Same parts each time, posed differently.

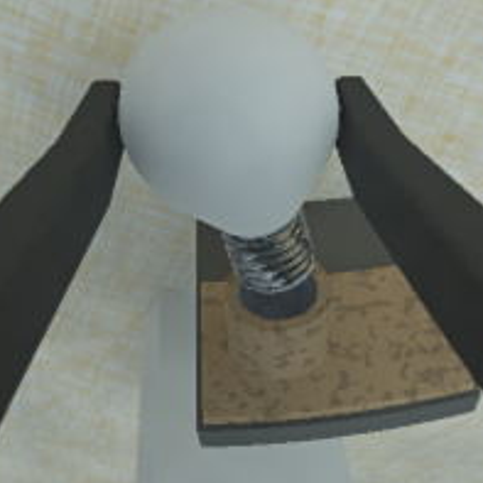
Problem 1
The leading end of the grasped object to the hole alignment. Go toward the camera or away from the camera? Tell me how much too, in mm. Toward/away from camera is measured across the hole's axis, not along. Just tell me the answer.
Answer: away, 2 mm

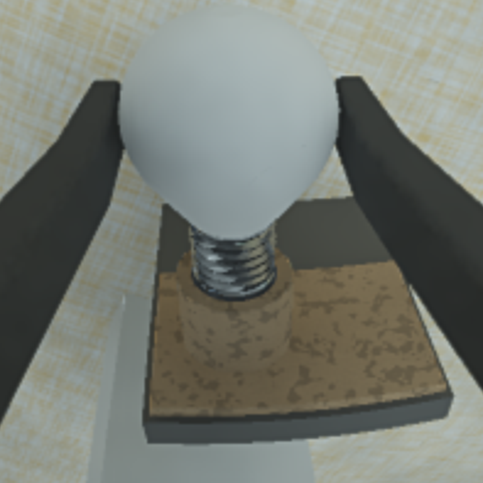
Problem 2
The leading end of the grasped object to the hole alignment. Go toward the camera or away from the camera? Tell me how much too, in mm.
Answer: 0 mm

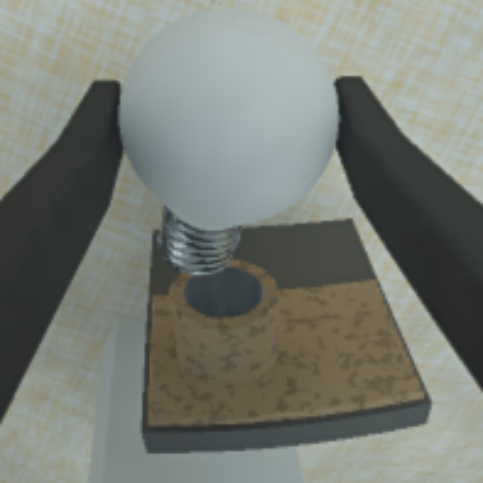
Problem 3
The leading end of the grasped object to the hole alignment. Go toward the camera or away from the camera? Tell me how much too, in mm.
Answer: toward, 2 mm

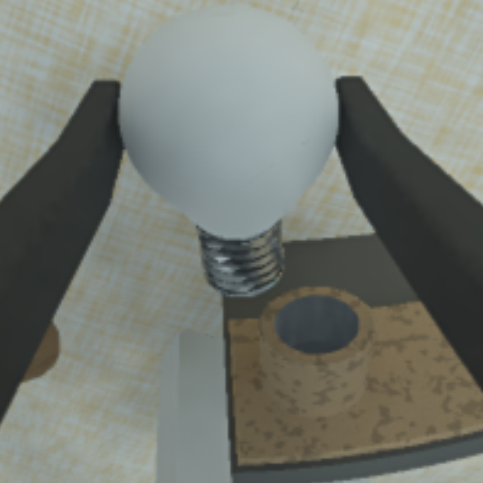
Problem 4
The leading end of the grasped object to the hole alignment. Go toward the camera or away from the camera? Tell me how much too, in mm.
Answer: toward, 5 mm

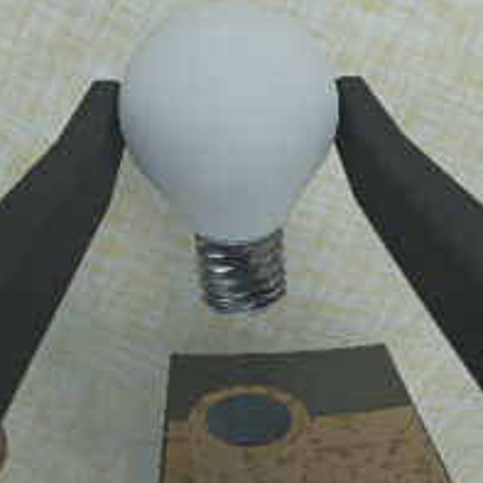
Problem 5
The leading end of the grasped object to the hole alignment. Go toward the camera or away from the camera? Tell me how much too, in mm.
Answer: toward, 6 mm

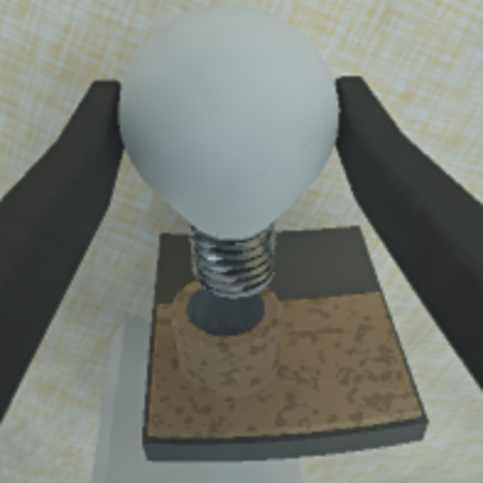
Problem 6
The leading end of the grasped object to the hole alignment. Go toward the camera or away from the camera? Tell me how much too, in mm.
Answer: away, 3 mm

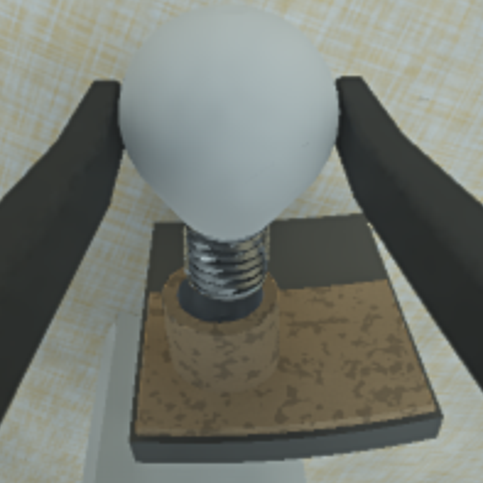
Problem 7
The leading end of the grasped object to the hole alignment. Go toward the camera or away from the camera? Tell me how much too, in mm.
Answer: toward, 2 mm

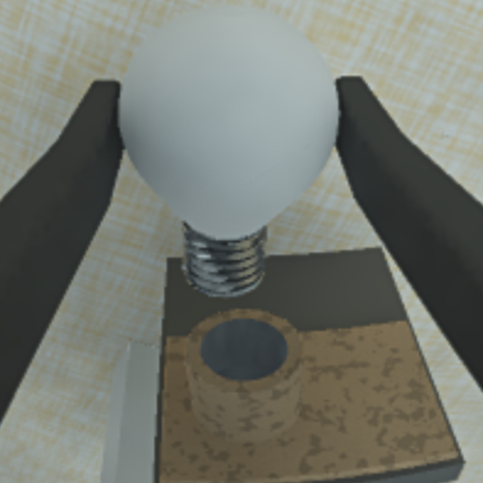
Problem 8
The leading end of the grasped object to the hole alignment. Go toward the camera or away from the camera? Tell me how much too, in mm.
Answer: toward, 12 mm
